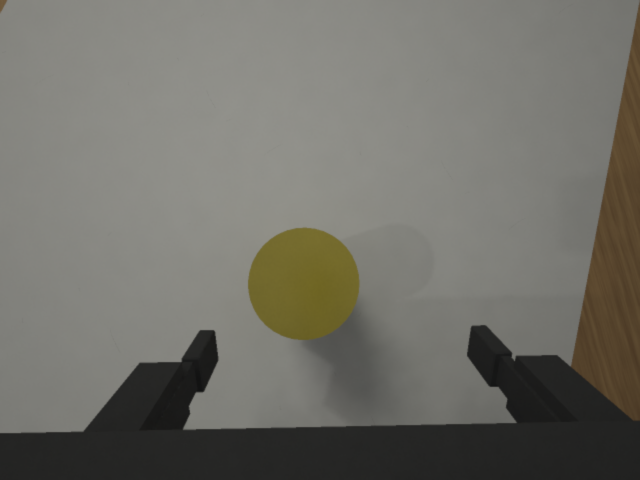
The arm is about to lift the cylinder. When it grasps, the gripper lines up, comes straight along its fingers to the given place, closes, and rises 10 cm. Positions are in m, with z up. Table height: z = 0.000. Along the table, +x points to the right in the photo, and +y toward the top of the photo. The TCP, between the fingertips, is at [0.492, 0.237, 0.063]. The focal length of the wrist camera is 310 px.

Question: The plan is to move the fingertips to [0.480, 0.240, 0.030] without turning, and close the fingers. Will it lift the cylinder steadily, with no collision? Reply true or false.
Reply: false

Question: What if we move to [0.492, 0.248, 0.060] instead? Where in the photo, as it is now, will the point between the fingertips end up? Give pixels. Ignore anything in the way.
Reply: [342, 314]

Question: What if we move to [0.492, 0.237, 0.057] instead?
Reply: [341, 340]

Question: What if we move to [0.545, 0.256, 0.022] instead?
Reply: [431, 294]

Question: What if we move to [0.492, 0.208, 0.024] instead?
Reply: [337, 385]

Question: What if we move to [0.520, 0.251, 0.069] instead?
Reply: [413, 307]

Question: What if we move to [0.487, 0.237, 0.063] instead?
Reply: [329, 343]

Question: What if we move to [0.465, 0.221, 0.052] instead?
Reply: [279, 374]
